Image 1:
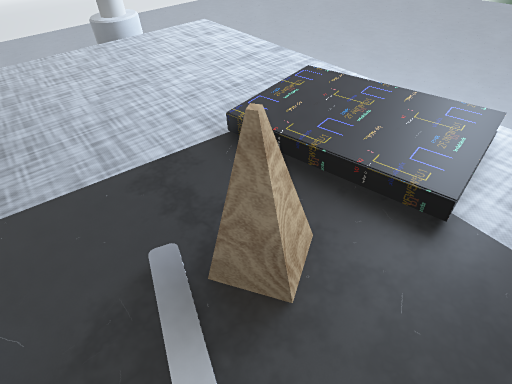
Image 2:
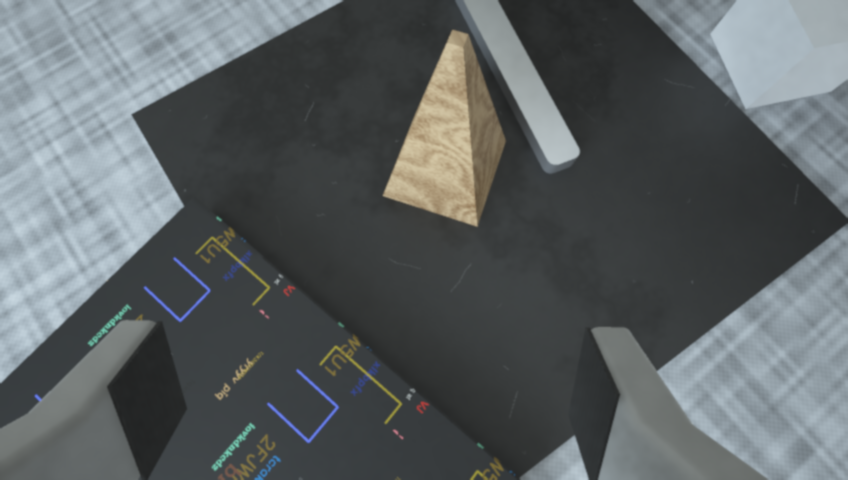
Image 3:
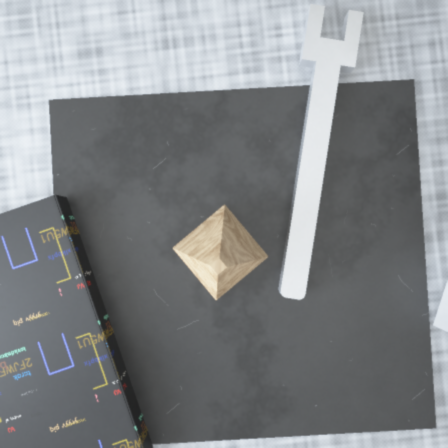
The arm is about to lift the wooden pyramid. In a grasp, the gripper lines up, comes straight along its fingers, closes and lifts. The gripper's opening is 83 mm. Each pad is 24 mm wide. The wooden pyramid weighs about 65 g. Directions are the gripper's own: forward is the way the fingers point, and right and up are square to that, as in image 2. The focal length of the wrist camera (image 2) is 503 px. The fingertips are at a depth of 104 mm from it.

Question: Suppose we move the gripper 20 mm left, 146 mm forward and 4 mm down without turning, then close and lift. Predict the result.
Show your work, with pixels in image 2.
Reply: Open fingertips: (273, 157) and (451, 160)
Their height above the table: 37 mm
Way in: a finger hits the wooden pyramid at (471, 146).
Answer: A finger hits the wooden pyramid on the way in.

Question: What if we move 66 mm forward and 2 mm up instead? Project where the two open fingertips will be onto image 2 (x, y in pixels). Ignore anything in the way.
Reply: (265, 221) and (524, 225)

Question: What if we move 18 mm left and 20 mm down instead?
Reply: (118, 434) and (484, 440)

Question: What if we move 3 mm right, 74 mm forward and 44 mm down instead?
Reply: (295, 320) and (514, 323)

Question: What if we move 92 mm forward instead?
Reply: (287, 195) and (511, 198)
